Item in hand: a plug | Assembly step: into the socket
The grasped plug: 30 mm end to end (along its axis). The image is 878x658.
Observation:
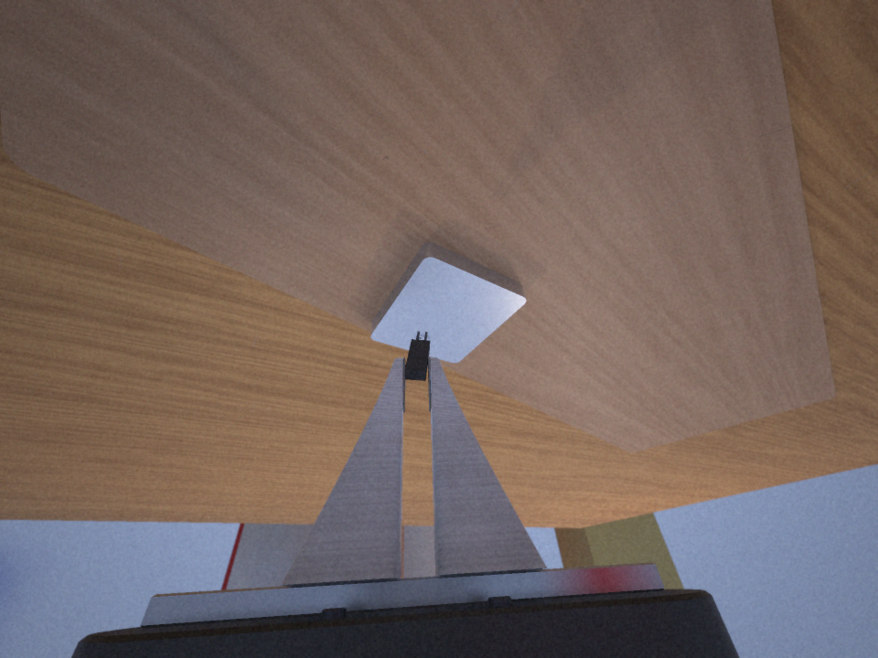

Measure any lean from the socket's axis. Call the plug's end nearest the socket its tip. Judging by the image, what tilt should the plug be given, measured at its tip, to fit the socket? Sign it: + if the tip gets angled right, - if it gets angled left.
-6°
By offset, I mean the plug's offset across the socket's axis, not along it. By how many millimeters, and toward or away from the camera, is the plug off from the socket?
40 mm toward the camera.
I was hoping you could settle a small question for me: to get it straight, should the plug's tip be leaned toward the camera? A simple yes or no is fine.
Yes
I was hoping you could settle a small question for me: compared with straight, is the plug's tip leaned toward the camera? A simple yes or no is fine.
No
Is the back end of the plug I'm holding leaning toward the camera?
Yes.
